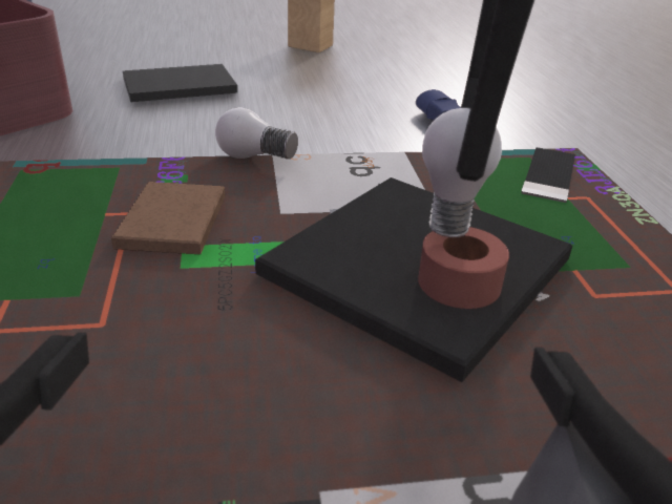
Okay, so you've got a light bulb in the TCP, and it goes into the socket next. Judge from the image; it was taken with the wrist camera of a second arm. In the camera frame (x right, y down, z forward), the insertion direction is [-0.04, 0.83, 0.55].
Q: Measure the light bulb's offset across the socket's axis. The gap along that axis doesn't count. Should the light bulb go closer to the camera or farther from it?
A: Closer
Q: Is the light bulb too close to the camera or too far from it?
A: Too far
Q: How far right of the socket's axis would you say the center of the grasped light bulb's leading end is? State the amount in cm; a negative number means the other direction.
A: -0.59
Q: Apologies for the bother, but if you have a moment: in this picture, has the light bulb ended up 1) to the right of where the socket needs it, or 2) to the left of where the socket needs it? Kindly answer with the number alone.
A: 2
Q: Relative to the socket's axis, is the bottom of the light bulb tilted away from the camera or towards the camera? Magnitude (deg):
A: Towards, 0.6°
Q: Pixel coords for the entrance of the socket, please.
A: (465, 247)
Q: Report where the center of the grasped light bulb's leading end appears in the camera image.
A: (448, 227)
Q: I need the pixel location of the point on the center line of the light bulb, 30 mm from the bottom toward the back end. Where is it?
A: (464, 132)
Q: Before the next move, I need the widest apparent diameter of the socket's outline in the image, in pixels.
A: 47 px
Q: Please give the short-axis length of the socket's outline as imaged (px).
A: 24 px
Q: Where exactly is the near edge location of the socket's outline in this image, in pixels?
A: (464, 259)
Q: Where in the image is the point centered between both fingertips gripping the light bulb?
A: (467, 154)
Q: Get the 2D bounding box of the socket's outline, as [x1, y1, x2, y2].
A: [443, 235, 489, 260]
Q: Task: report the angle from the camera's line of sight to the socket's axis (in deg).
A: 58.3°
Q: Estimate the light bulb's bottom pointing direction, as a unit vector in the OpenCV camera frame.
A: [-0.04, 0.84, 0.54]
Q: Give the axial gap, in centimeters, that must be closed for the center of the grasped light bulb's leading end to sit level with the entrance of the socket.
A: 0.40 cm
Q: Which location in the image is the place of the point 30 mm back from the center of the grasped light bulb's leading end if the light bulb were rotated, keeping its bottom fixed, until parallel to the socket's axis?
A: (464, 133)
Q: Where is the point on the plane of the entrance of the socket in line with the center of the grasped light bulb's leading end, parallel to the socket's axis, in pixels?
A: (447, 239)
